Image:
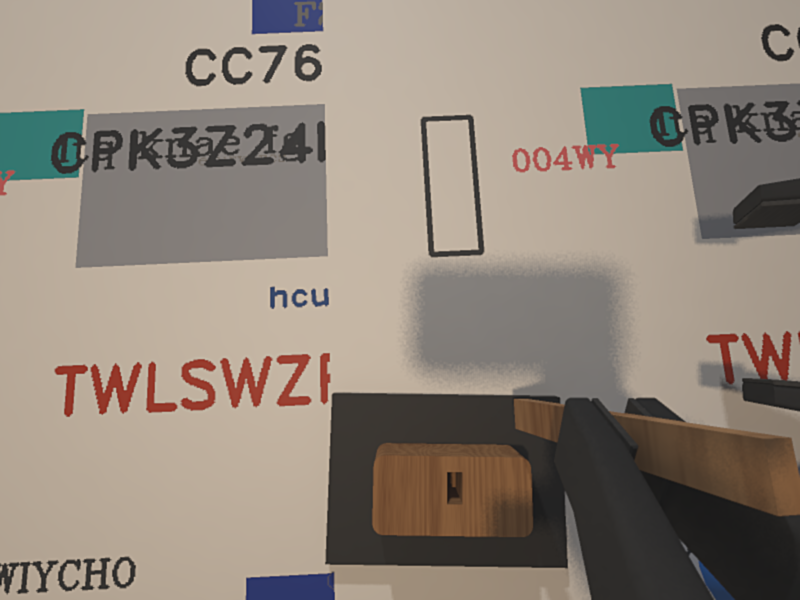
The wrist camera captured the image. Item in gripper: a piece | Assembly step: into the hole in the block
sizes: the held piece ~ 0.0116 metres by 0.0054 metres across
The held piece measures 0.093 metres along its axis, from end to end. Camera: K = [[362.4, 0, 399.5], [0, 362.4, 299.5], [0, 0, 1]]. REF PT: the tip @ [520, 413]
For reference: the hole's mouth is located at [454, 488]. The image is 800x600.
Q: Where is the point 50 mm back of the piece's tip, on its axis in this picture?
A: [604, 433]

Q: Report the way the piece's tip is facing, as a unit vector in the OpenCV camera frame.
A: [-0.14, 0.20, 0.97]

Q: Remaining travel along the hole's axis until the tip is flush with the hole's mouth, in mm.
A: 1.9 mm

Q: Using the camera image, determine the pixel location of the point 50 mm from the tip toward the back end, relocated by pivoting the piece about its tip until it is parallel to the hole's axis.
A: [581, 444]

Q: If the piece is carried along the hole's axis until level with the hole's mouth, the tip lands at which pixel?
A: [519, 412]

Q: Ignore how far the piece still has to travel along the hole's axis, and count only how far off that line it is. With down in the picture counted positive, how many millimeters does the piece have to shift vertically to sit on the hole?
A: 29.5 mm

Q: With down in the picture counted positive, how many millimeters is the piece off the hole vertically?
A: -29.5 mm

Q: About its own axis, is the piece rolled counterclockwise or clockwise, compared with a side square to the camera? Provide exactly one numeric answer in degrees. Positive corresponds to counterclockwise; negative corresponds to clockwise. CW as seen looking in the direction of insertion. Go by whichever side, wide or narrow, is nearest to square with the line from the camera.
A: 13

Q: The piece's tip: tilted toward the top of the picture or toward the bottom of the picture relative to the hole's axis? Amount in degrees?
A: down, 3°

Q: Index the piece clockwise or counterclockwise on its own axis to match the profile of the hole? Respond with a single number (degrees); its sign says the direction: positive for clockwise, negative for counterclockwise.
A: 1
